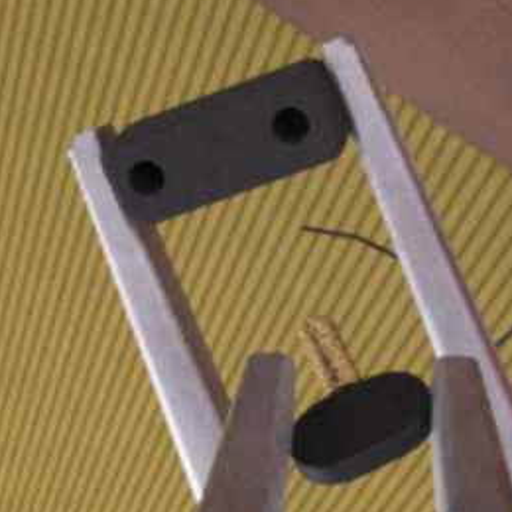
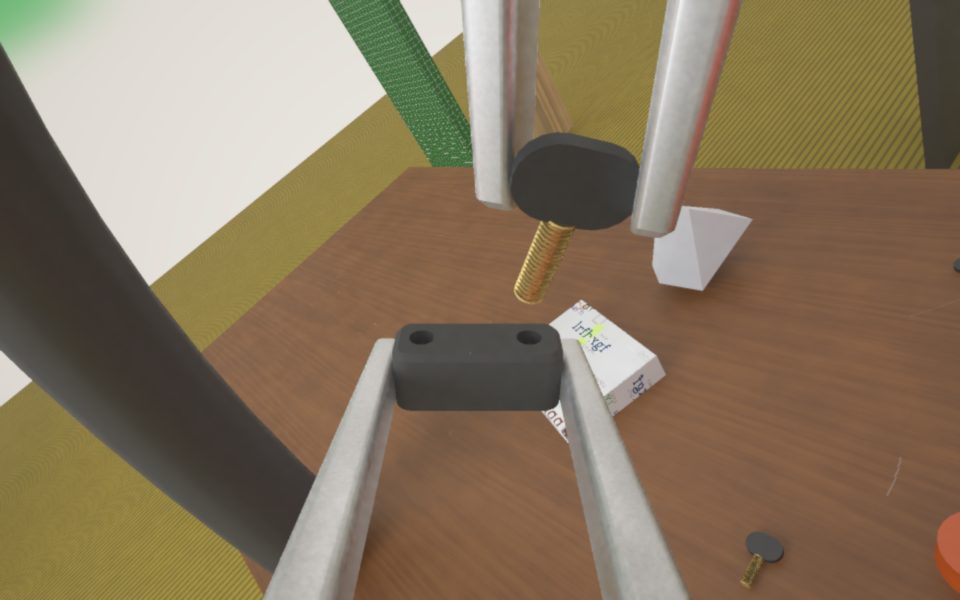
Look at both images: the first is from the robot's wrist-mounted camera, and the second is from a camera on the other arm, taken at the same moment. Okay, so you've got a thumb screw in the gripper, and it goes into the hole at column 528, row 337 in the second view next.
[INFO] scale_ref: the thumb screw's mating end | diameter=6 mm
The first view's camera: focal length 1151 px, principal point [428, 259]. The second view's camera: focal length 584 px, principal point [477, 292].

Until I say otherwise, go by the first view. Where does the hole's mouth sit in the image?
[290, 125]

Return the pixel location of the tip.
[317, 330]

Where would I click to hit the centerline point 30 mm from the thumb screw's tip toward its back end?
[371, 445]

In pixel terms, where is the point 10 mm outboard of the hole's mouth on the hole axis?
[284, 138]

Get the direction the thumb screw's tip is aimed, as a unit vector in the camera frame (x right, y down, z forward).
[-0.32, -0.46, 0.83]

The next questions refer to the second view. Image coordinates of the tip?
[528, 293]

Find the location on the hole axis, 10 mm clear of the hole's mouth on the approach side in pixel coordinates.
[530, 303]

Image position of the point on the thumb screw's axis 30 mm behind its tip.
[586, 158]

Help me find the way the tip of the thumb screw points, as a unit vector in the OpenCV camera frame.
[-0.23, 0.68, 0.70]

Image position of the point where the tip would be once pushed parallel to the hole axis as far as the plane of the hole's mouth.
[522, 409]

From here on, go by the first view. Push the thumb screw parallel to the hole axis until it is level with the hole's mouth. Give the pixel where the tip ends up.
[329, 270]

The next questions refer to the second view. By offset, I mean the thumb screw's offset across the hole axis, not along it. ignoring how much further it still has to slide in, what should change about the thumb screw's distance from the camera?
make it farther

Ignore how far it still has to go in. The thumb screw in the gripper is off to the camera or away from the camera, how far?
To the camera, 26.8 mm.

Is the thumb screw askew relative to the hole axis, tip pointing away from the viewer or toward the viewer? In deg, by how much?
Away, 14 degrees

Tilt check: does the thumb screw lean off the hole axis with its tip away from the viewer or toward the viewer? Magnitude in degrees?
Away, 14 degrees

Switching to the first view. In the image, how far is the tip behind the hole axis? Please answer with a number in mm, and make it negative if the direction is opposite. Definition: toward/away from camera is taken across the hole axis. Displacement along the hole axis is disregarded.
23.0

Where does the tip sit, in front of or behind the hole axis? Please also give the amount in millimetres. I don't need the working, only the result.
Behind, 23.0 mm
